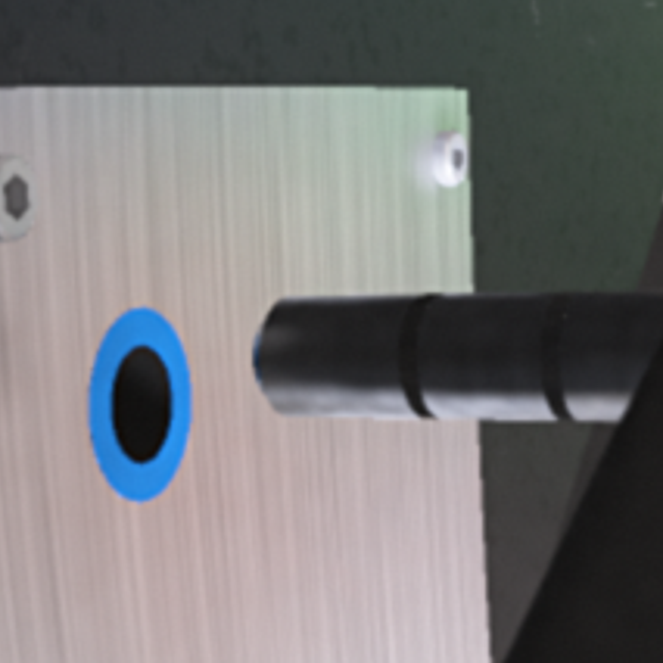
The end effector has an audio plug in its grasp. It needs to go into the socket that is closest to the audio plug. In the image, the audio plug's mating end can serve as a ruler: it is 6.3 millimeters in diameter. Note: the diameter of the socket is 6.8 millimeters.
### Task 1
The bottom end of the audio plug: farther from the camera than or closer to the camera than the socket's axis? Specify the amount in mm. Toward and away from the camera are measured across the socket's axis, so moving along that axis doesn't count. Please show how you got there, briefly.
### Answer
Tip at [273, 356], socket at [141, 404]
Gap along the axis ≈ 10.3 mm
Pushed straight in, it lands at [113, 356]
Its miss has a component of 29.6 px closer to the camera
Scale that way ≈ 9.54 px/mm
Offset = 29.6 / 9.54 = 3.1 mm
Final answer: Closer, 3.1 mm

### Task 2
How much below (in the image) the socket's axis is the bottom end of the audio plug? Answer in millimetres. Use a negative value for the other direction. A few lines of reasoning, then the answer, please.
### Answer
Tip at [273, 356], socket at [141, 404]
Gap along the axis ≈ 10.3 mm
Pushed straight in, it lands at [113, 356]
Its miss has a component of 47.9 px up in the image
Scale that way ≈ 17.87 px/mm
Offset = 47.9 / 17.87 = 2.7 mm
Final answer: -2.7

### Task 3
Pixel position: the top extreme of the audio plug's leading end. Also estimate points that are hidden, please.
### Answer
[274, 314]

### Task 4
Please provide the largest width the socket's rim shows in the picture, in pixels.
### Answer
120 px

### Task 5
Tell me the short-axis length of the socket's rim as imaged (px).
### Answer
63 px

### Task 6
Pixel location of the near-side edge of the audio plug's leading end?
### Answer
[252, 355]

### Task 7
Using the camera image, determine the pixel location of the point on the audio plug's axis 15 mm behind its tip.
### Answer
[534, 356]

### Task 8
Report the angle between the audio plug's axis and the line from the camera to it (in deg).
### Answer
60°

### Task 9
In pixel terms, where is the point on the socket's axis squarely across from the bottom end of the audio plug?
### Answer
[299, 406]
